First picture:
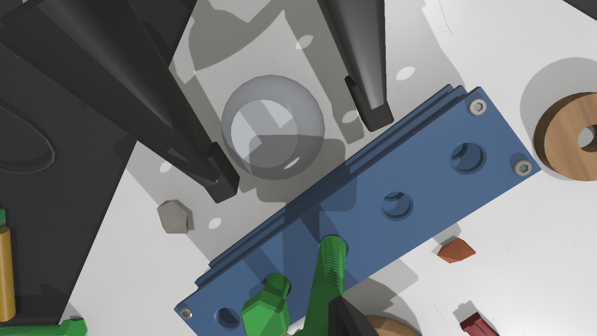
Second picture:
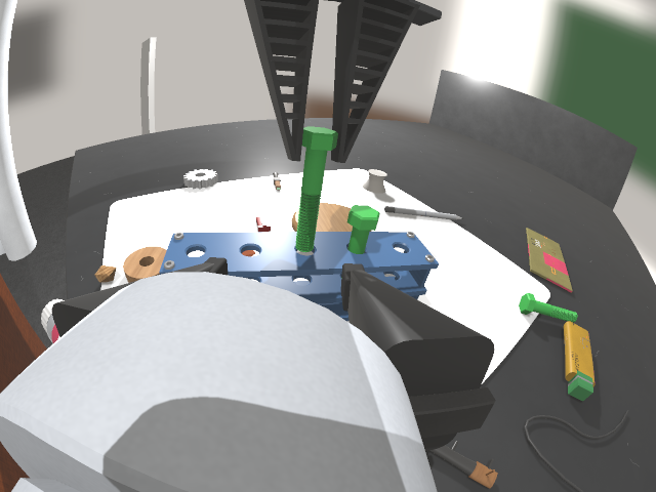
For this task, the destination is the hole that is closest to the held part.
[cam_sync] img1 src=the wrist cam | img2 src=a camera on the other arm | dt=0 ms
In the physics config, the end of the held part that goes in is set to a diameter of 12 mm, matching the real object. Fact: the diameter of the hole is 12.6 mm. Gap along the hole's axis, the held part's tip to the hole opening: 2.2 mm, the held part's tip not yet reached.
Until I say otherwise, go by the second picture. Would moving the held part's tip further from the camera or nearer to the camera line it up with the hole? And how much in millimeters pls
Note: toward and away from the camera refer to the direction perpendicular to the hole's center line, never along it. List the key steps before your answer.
The second picture: tip at [304, 247], hole at [305, 248]
The first picture: tip at [332, 246], hole at [333, 248]
Let g be the gap along the axis, d the offset away from the second picture's camera, and s the offset to the right in the second picture
s ≈ -0.8 mm
In the second picture it looks 0.9 mm out along the axis: 0.82 g + 0.57 d = 0.9
In the first picture it looks -0.2 mm across the axis (right is positive): 0.52 d - 0.85 s = -0.2
Solving: g = 2.3 mm, d = -1.7 mm
So: 1.7 mm further

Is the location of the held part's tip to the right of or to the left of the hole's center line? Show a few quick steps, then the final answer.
Tip at [304, 247], hole at [305, 248]
Gap along the axis ≈ 2.2 mm
Pushed straight in, it lands at [304, 250]
Its miss has a component of 1.2 px to the left
Scale that way ≈ 1.54 px/mm
Offset = 1.2 / 1.54 = 0.8 mm
So: Left
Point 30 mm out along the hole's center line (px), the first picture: [328, 284]
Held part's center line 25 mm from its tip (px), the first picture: [329, 275]
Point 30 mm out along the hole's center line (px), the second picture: [310, 207]
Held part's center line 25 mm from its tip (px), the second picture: [308, 212]
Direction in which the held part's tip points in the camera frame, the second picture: [-0.14, 0.82, 0.55]
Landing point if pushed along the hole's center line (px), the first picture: [333, 244]
